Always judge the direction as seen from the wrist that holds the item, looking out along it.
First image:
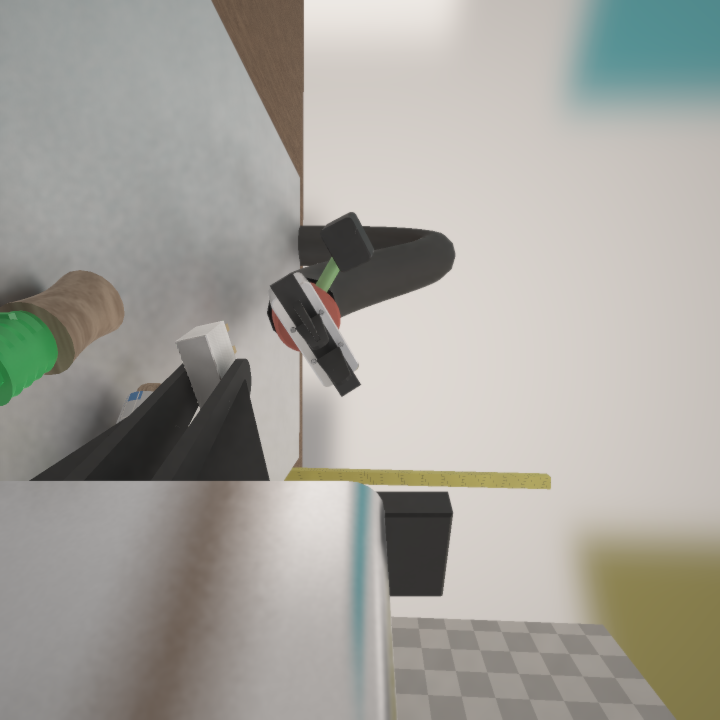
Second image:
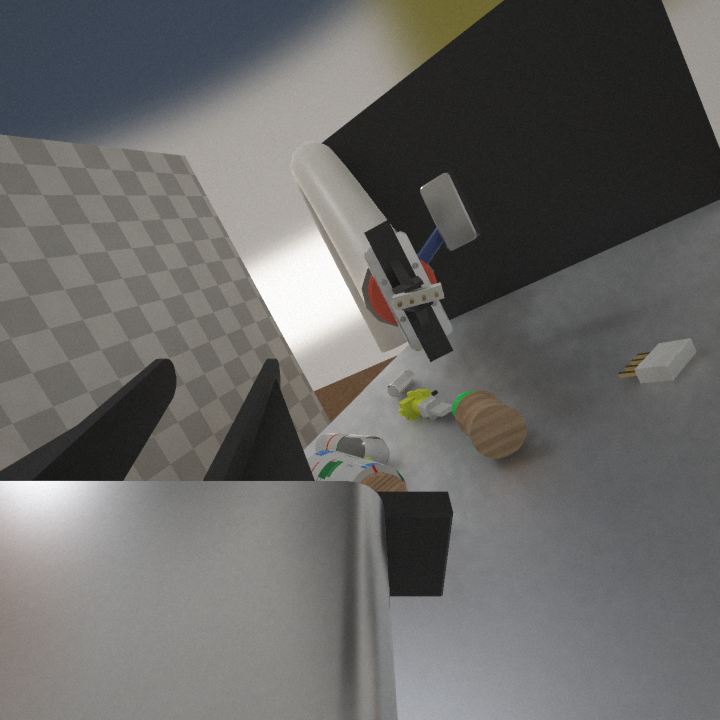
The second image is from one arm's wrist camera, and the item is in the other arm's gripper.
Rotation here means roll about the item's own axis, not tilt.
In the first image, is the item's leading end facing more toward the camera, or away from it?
Away
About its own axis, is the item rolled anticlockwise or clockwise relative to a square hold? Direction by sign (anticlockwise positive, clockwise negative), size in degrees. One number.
12
